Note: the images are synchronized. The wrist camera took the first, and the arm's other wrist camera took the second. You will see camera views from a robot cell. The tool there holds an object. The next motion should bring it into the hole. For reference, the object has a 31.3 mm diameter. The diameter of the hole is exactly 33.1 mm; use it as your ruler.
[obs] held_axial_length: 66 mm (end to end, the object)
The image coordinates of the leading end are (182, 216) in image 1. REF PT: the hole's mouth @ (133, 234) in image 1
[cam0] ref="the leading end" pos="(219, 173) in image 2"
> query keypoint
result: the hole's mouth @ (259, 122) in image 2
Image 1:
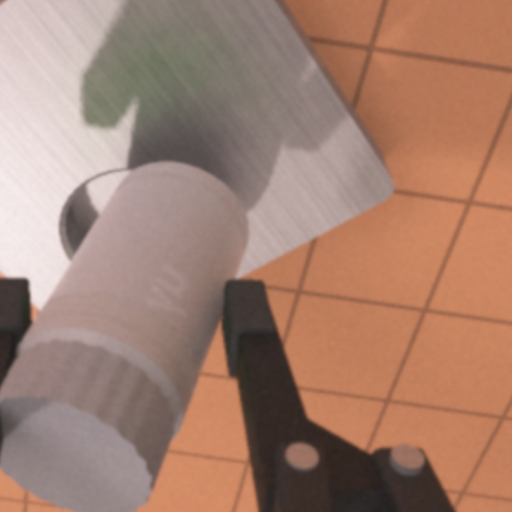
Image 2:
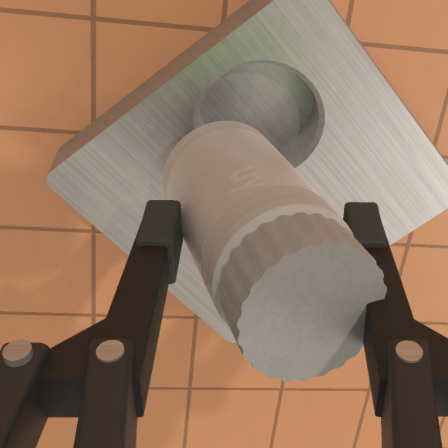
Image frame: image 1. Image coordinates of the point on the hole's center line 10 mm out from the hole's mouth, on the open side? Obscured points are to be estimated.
(129, 258)
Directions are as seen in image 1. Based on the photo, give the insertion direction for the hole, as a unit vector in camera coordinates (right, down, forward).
[0.06, -0.54, 0.84]
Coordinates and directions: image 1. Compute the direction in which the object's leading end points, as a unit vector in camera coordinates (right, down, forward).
[0.31, -0.59, 0.75]
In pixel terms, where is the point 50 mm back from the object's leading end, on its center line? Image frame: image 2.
(284, 269)
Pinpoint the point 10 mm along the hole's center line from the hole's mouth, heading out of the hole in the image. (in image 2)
(262, 139)
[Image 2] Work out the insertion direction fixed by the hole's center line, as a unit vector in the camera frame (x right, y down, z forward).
[-0.11, -0.48, 0.87]
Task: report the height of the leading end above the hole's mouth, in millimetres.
8 mm
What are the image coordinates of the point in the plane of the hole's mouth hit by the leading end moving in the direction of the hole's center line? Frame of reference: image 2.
(218, 158)
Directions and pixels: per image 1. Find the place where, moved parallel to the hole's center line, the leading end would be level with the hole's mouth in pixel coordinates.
(183, 197)
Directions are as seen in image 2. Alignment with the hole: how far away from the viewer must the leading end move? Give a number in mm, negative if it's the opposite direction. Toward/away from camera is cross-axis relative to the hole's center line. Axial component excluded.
-10
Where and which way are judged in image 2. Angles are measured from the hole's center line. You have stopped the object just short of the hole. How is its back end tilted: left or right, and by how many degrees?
Right, 15°
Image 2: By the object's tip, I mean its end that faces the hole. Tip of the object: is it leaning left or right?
Left.
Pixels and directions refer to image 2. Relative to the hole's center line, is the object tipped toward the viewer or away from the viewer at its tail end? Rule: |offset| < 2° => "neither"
toward
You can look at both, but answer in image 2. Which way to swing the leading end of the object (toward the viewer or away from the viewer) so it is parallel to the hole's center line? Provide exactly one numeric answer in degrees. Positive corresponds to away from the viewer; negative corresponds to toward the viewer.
-5
